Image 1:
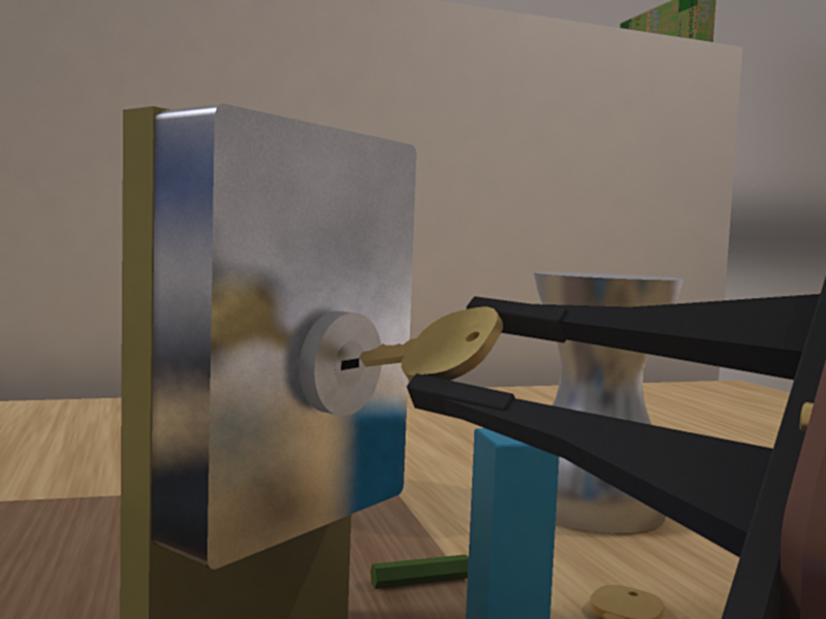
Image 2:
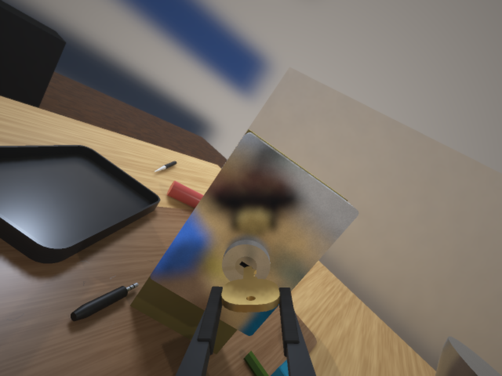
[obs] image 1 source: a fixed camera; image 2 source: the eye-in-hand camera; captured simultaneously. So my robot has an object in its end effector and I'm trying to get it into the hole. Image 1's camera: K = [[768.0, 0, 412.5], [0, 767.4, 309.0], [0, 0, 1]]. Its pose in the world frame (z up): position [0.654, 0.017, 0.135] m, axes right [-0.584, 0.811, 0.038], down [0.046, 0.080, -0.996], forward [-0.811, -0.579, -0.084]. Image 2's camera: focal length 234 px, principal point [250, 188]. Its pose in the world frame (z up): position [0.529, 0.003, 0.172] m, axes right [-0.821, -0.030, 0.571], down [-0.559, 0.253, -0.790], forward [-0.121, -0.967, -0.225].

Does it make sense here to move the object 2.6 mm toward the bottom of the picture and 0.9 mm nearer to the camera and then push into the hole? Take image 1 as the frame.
No. Swing the object's tail end 11° toward the bottom of the picture and 8° further from the camera, pivoting on its tip. Twist it 36° clockwise, as seen from its tail end. Then make that move, and guide it straight in.
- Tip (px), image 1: [362, 356]
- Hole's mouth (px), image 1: [350, 364]
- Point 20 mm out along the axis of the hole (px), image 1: [406, 373]
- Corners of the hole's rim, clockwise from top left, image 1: [340, 360], [359, 357], [359, 367], [340, 370]
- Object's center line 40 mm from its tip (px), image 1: [474, 341]
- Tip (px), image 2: [250, 267]
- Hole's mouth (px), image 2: [246, 266]
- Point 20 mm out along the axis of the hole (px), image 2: [244, 288]
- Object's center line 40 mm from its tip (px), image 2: [250, 301]
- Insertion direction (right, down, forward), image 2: [0.03, -0.25, 0.97]
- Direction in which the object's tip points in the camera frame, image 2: [-0.01, -0.02, 1.00]
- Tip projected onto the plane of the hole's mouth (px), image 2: [250, 264]
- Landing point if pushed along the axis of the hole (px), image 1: [353, 355]
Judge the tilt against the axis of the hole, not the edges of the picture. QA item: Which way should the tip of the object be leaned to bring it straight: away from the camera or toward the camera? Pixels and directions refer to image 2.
The tip should be leaned 14° toward the camera.
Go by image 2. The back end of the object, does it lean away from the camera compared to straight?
No
